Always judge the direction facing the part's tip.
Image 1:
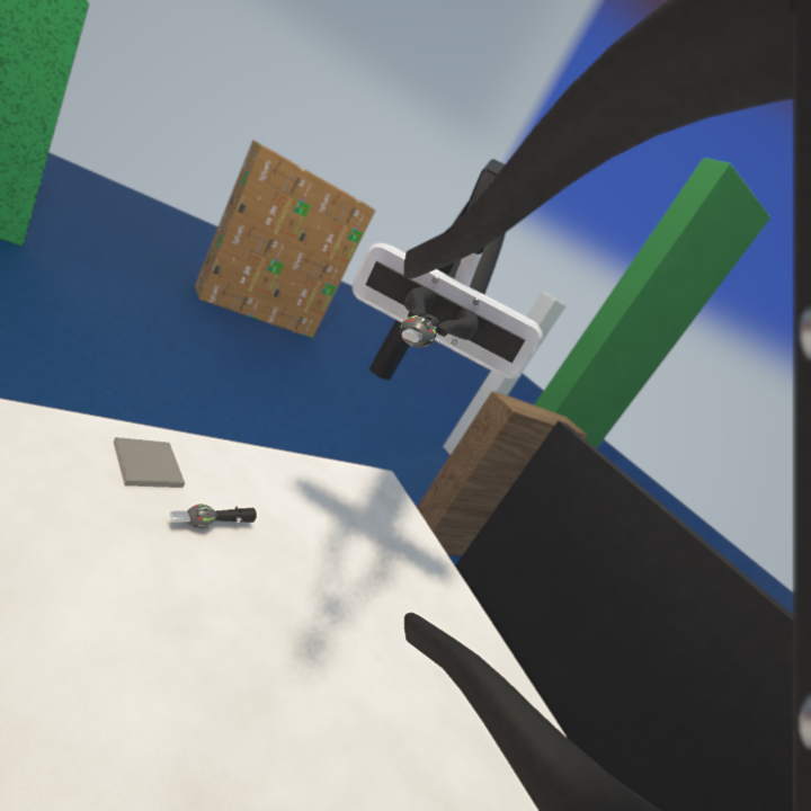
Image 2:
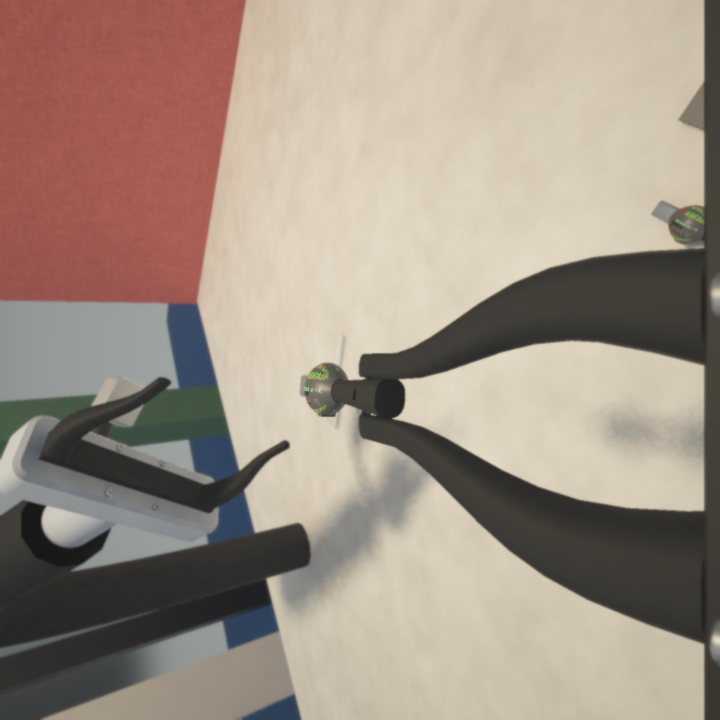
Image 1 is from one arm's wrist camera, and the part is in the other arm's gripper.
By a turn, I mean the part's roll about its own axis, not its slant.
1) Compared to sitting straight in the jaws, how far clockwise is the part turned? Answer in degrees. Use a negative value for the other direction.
-4

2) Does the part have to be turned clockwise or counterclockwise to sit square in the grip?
Clockwise
